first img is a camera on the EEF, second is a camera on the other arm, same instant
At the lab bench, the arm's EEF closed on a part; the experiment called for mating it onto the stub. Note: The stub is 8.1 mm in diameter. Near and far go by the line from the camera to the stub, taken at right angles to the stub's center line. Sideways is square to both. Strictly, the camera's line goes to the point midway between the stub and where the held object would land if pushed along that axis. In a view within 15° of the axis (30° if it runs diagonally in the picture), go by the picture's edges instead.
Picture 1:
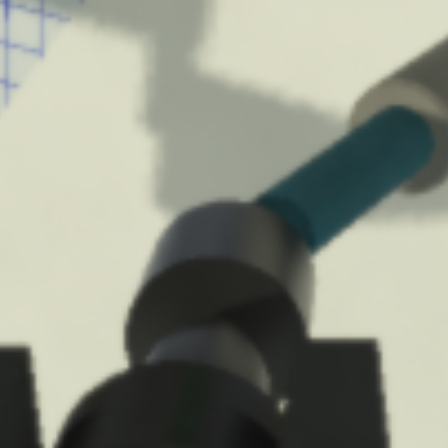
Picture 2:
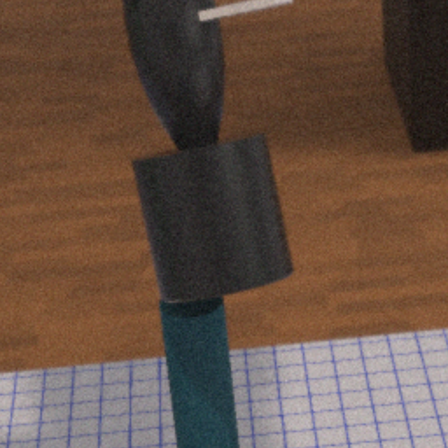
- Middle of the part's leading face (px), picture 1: [232, 279]
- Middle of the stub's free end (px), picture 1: [277, 232]
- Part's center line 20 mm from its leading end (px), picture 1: [213, 353]
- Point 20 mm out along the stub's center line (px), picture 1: [178, 307]
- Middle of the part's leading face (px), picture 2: [227, 286]
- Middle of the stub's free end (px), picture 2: [191, 301]
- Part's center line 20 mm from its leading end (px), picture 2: [193, 124]
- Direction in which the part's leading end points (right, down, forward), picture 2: [0.20, 0.97, 0.13]
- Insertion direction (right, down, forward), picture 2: [0.08, 0.87, 0.49]
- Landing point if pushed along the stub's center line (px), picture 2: [230, 309]
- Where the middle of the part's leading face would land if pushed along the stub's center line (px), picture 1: [247, 267]
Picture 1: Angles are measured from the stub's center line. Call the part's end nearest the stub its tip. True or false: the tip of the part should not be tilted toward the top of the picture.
True
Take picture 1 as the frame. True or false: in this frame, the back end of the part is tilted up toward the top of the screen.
False
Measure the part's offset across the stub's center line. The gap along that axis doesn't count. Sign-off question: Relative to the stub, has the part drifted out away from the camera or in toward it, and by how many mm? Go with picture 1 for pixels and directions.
Out away from the camera, 5.4 mm
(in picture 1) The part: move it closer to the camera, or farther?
Closer
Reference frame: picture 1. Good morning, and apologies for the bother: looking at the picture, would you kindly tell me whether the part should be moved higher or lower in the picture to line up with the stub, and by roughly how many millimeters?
Higher, by 1.0 mm
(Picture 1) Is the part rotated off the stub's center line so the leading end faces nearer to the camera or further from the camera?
Further
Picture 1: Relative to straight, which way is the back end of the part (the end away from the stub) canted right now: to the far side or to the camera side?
Camera side
